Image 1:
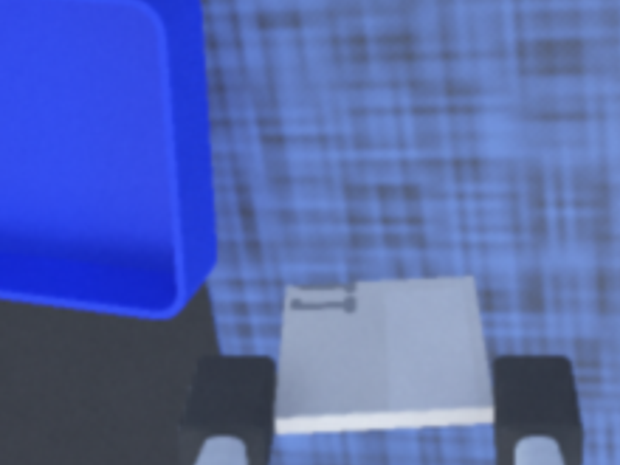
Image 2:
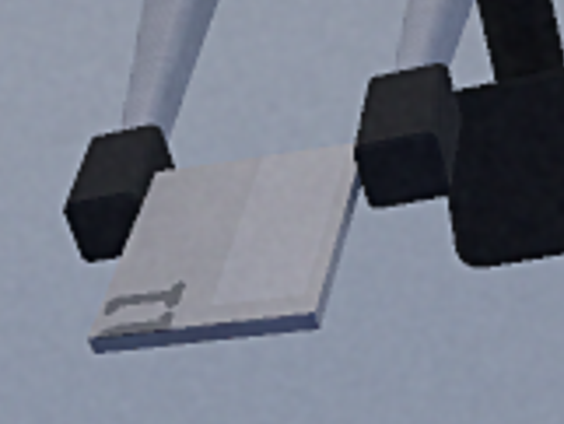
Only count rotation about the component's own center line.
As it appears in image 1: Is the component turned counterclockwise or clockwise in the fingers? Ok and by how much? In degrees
counterclockwise, 2°

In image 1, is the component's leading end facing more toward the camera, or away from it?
away

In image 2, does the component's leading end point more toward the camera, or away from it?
toward

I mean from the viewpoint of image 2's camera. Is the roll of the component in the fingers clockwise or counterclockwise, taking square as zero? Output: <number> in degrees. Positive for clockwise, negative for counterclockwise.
+2
